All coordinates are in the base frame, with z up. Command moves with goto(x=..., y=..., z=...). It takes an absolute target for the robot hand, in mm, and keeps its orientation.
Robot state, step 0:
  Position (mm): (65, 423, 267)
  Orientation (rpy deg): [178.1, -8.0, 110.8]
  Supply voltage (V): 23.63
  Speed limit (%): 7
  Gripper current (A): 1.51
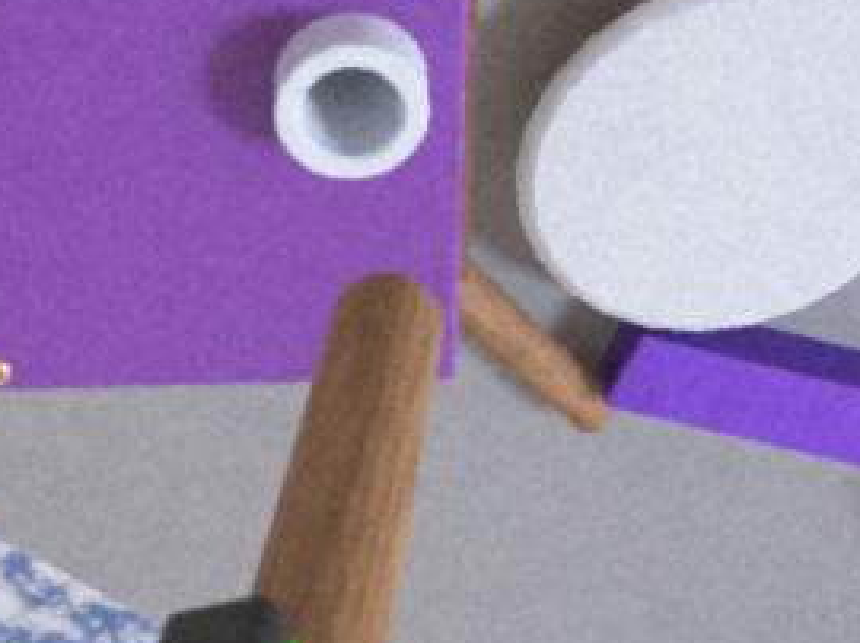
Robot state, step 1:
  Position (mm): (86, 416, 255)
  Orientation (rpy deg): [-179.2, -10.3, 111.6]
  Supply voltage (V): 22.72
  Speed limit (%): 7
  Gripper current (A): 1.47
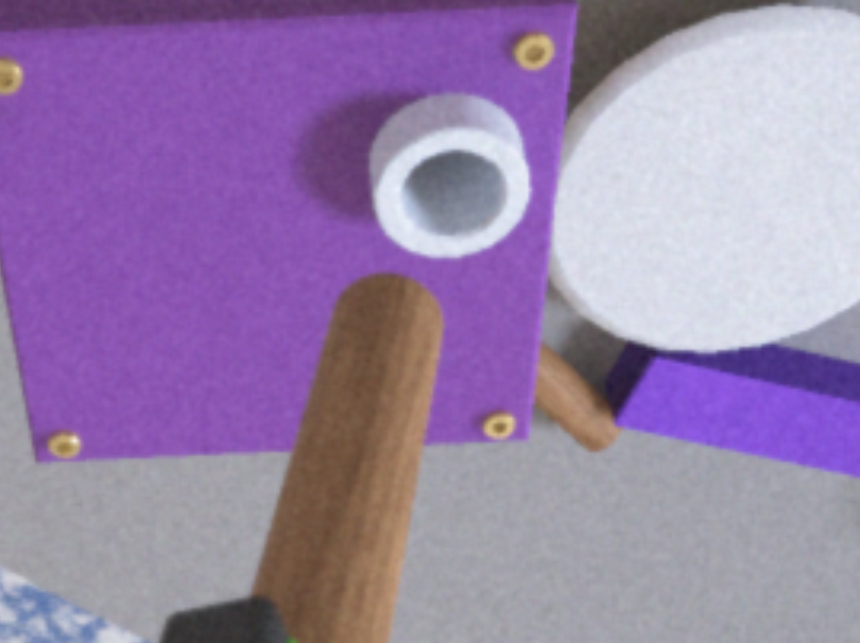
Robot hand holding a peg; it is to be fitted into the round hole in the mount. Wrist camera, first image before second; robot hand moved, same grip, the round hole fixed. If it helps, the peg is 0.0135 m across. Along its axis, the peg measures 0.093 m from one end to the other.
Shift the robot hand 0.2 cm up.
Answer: goto(x=86, y=416, z=257)
